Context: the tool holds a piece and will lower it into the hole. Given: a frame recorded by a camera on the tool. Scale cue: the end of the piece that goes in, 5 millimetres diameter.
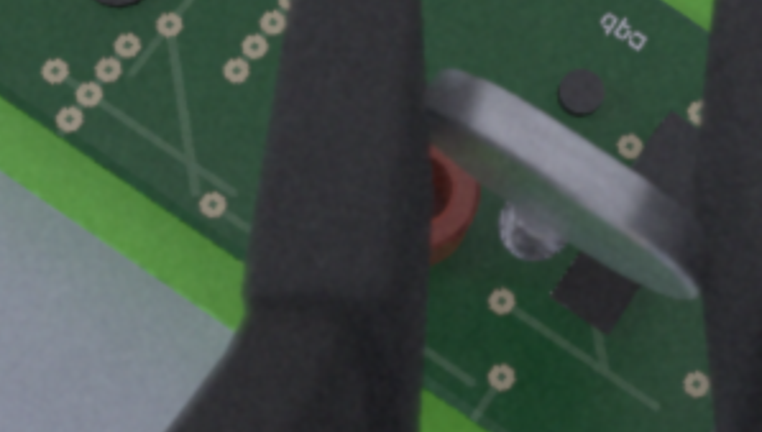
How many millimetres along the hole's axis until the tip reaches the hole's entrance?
Unclear when looking along the axis: probably 3 to 16 mm. A look from the side would help.
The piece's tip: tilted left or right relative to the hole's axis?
right
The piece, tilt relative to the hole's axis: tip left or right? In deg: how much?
2° right
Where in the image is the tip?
[533, 227]
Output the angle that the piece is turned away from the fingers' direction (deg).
56
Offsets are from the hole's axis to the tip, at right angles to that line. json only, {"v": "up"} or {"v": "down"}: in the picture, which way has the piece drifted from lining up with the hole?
{"v": "down"}
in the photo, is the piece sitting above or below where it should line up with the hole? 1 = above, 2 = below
2
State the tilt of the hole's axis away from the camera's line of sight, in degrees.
11
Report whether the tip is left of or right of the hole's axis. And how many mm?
7.9 mm right
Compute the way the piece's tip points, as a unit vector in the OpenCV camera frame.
[-0.09, 0.20, 0.98]
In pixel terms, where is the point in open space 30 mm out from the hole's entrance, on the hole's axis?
[442, 89]
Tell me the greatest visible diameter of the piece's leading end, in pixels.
68
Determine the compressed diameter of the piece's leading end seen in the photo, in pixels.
67
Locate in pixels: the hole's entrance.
[417, 187]
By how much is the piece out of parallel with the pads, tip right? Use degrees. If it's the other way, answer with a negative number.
-5
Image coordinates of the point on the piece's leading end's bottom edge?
[533, 261]
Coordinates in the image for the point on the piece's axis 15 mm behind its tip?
[555, 197]
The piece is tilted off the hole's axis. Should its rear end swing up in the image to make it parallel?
yes
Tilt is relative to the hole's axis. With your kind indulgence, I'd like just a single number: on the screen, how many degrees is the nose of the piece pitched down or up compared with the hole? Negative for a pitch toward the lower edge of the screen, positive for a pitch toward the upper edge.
+2°
